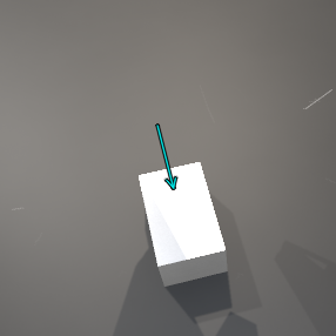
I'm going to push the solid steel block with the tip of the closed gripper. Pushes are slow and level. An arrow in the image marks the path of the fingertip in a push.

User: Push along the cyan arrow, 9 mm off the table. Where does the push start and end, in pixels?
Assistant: From [157, 125] to [173, 187]

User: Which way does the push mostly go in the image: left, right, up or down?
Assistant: down

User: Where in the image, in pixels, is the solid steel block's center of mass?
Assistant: [182, 222]

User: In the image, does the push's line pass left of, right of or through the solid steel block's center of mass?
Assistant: Through it

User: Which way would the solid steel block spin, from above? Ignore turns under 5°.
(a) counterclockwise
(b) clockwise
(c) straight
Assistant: c
